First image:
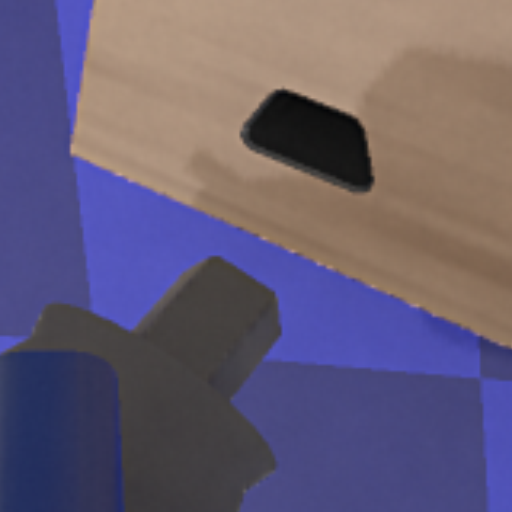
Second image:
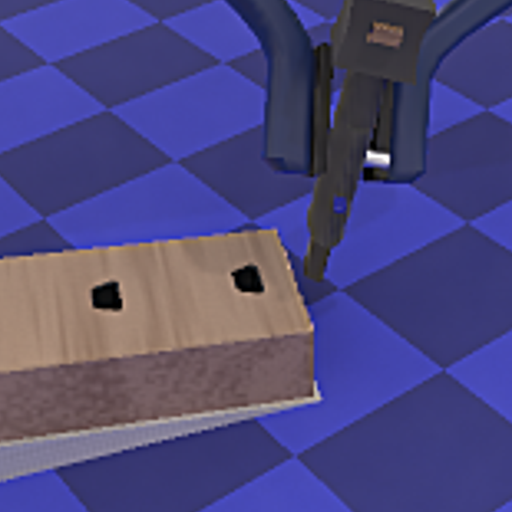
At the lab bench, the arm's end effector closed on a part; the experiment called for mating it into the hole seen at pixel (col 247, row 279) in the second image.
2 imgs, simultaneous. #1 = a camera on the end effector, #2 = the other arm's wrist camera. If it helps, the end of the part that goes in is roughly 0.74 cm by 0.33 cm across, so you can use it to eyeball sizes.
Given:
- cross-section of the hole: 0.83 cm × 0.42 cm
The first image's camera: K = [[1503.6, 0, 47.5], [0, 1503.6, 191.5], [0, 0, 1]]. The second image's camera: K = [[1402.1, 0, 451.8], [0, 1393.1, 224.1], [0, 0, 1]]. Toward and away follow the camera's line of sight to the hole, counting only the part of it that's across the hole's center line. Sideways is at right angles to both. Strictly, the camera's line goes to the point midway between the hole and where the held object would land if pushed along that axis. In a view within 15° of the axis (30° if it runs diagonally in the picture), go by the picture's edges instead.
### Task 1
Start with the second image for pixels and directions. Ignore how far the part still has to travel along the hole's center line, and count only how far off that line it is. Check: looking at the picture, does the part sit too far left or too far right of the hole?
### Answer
Too far right
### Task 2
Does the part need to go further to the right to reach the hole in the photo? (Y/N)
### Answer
N
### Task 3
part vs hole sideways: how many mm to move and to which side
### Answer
11 mm, left
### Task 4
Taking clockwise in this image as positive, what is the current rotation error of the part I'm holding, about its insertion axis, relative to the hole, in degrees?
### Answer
+13°
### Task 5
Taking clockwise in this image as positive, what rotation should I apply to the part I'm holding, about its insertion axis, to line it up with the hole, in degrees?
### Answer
-13°
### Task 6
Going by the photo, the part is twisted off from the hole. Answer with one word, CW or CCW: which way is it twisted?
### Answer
CW
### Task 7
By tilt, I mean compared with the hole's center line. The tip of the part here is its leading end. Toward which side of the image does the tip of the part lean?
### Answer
Left
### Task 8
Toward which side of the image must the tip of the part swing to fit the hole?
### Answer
Right
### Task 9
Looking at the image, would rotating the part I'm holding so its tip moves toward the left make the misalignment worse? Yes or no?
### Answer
Yes
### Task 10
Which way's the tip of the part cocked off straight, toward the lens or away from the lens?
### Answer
Toward
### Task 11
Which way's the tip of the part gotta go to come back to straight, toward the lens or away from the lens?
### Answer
Away
